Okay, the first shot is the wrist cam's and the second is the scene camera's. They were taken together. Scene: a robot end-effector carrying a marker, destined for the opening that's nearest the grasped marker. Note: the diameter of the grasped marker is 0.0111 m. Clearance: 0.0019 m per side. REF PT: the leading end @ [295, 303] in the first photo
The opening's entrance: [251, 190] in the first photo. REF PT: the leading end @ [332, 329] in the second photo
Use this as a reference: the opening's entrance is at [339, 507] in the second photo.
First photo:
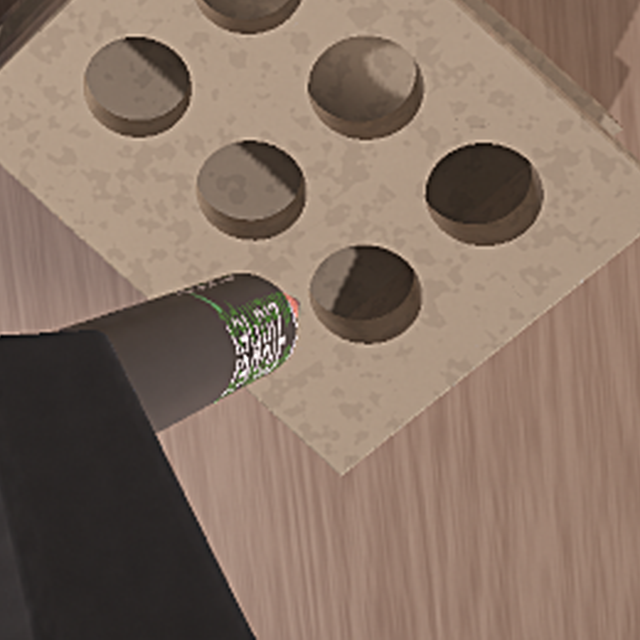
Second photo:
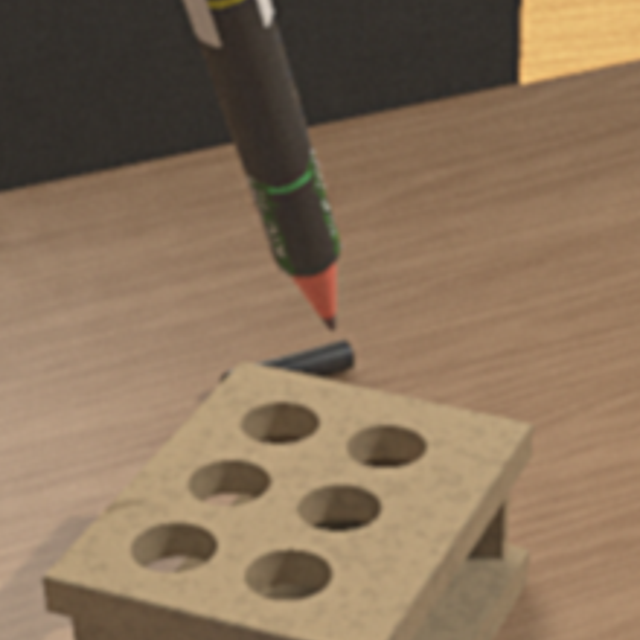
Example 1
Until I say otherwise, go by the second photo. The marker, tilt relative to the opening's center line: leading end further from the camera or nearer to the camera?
Further

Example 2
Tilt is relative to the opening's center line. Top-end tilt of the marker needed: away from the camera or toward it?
The top end needs tilting 24° away from the camera.

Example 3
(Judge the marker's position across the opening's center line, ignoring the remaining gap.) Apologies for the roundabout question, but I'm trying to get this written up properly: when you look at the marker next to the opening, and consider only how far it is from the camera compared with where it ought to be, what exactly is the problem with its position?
It's too far from the camera

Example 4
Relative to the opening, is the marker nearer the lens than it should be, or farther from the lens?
Farther
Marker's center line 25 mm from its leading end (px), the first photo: [237, 327]
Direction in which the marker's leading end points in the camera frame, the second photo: [0.10, 0.52, 0.85]
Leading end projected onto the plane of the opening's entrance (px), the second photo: [336, 497]
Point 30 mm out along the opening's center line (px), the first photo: [265, 281]
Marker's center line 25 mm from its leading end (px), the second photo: [303, 238]

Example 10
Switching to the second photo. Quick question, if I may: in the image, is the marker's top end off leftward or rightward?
It is off 10° leftward.

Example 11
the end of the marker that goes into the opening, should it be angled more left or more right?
left
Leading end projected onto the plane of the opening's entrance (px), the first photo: [274, 195]
